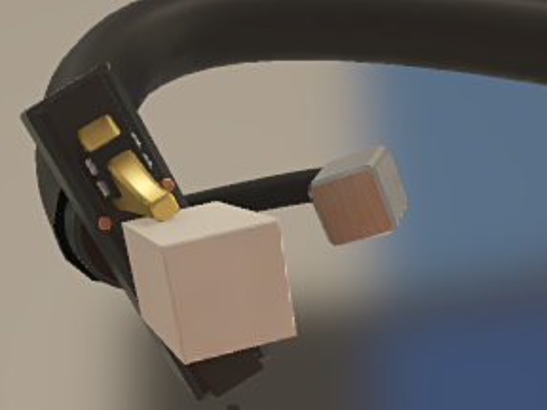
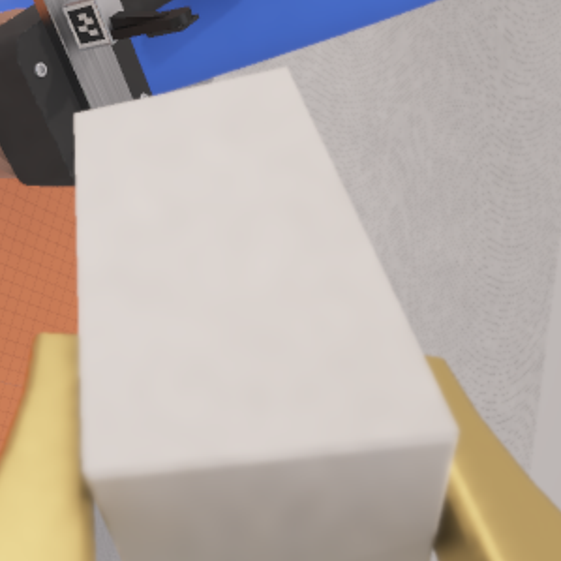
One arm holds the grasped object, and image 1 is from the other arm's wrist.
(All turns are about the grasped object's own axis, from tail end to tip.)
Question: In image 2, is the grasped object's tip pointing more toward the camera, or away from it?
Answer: away

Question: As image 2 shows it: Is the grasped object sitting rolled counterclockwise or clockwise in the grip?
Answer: counterclockwise

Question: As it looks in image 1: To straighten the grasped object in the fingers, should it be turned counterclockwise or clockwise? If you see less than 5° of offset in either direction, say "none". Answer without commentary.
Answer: counterclockwise
